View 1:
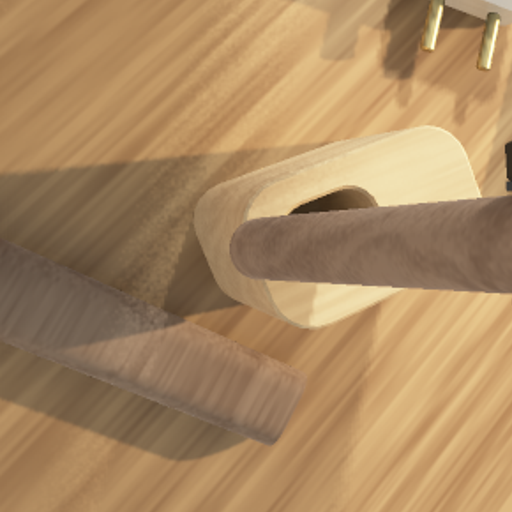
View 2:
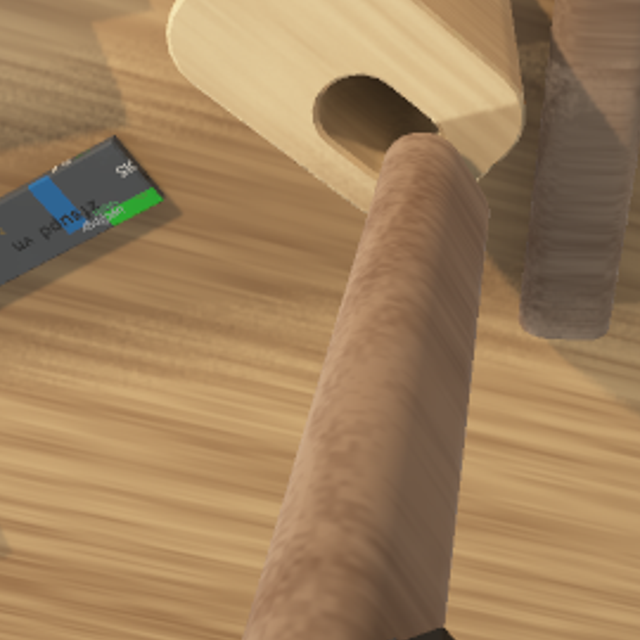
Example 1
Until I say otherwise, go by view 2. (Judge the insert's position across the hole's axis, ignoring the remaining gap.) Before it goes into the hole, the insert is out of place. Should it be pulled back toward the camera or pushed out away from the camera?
Pulled back
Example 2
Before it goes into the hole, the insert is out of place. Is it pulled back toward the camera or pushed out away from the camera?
Pushed out
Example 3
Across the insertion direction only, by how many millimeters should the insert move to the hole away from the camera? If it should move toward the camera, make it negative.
-9 mm
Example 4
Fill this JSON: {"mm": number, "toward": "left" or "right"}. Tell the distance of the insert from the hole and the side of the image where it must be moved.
{"mm": 9, "toward": "left"}
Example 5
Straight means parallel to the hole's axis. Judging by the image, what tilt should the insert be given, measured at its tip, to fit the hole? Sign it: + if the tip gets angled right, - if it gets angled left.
-6°
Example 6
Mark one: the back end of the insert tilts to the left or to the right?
left
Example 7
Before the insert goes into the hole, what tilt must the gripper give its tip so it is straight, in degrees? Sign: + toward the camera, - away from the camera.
+5°
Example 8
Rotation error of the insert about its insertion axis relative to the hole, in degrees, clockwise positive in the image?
+17
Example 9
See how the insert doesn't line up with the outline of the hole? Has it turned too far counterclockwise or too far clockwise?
clockwise
